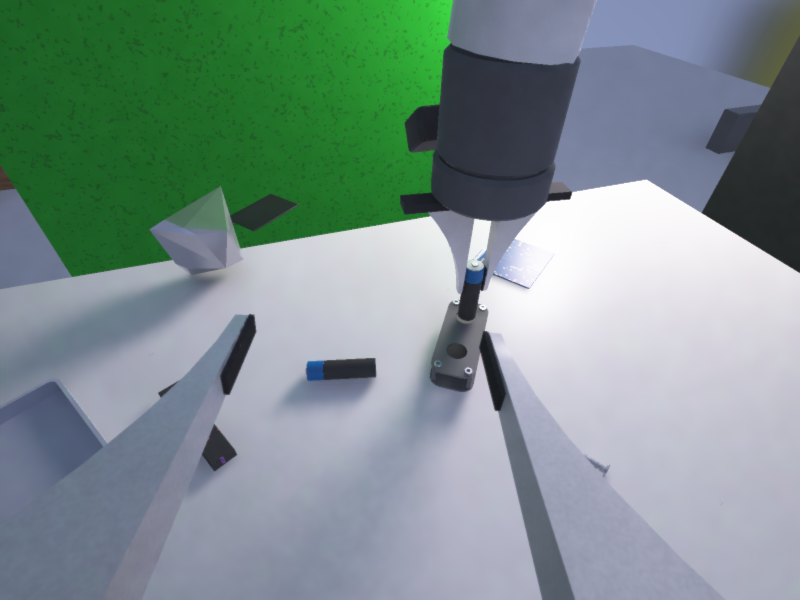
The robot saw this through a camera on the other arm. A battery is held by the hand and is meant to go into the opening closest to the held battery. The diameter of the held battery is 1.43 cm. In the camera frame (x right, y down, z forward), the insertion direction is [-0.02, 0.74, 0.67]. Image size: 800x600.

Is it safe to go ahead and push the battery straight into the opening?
Yes. It's lined up and straight, so push it straight in.
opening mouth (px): (465, 316)
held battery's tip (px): (466, 314)
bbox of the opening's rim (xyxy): [456, 310, 475, 323]
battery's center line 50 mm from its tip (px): (474, 265)
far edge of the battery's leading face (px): (467, 308)
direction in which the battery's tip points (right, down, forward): [-0.01, 0.74, 0.67]
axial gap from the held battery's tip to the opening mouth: 2.1 mm
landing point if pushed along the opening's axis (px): (466, 316)
